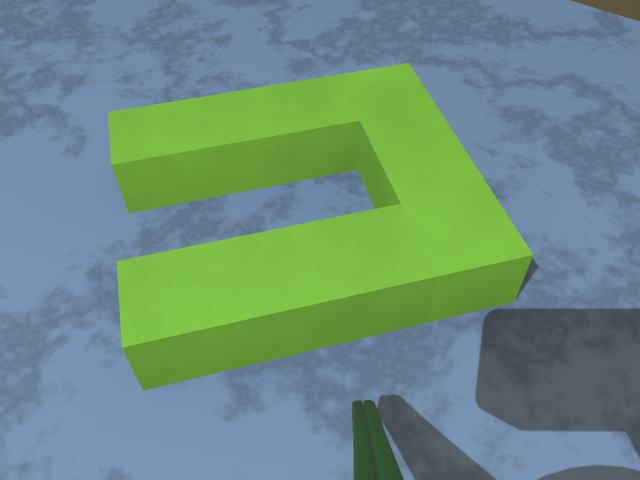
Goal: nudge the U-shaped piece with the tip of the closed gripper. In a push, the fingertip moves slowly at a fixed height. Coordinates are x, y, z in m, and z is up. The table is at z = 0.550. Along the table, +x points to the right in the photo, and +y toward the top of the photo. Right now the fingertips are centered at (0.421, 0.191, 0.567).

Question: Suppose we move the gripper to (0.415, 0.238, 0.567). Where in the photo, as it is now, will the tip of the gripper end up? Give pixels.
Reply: (331, 251)

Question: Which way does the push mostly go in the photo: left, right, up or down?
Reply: up

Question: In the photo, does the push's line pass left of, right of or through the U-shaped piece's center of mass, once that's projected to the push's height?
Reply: Through it

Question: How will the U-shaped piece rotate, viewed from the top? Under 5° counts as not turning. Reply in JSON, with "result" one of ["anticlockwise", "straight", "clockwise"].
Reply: {"result": "straight"}
